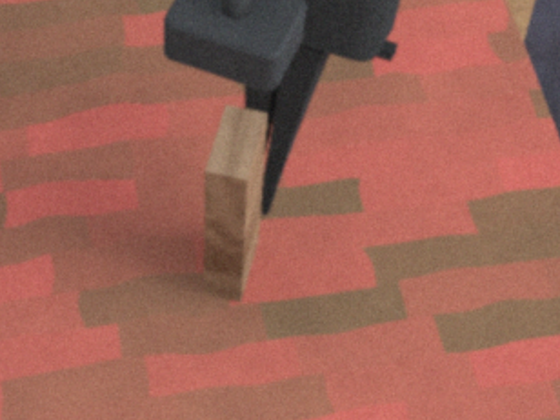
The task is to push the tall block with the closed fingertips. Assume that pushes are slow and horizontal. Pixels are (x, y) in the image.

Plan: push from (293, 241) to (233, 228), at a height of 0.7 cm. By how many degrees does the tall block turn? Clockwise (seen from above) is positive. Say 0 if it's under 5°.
-39
